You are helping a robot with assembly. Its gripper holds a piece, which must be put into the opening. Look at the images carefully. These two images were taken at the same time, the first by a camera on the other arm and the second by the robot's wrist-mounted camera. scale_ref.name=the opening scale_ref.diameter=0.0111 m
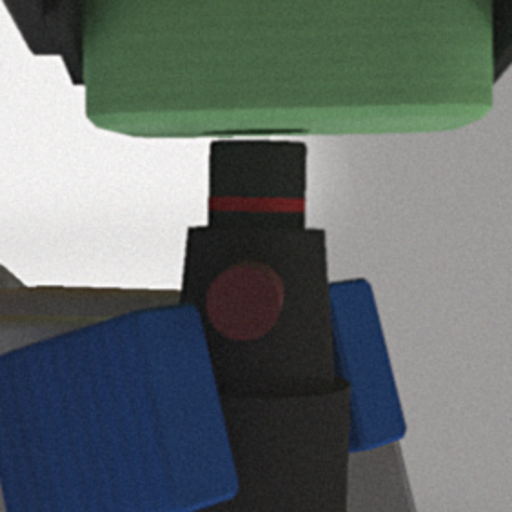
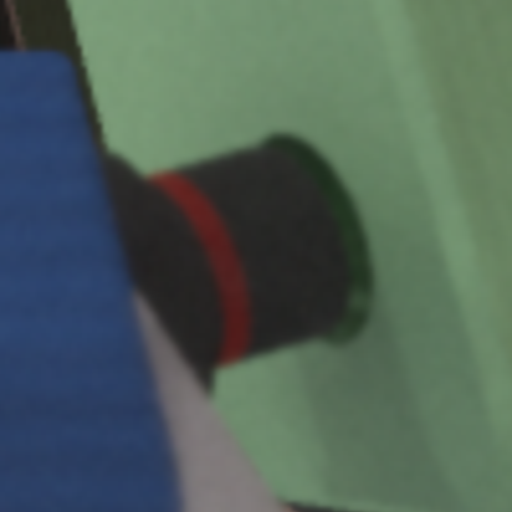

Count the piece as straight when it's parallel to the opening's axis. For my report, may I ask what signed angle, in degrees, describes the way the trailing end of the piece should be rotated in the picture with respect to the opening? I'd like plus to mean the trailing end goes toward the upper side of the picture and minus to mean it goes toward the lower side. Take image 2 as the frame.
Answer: +2°
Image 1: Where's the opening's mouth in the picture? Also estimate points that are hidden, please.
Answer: (255, 131)
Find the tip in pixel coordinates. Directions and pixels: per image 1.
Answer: (257, 141)
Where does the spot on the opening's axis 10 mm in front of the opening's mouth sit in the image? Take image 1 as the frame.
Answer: (257, 229)
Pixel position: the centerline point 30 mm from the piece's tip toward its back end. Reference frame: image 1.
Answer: (251, 432)
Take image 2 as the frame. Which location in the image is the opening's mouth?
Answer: (306, 238)
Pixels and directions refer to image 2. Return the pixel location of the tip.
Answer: (292, 238)
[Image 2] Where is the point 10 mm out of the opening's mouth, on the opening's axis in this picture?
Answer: (129, 282)
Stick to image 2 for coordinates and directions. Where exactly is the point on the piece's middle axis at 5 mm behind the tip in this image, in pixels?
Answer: (204, 264)
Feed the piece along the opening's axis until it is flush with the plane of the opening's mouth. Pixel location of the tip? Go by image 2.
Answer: (308, 234)
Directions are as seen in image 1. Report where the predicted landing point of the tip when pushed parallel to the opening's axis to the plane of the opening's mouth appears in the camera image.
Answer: (257, 132)
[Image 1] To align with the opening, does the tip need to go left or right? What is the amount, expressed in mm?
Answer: left, 0.2 mm
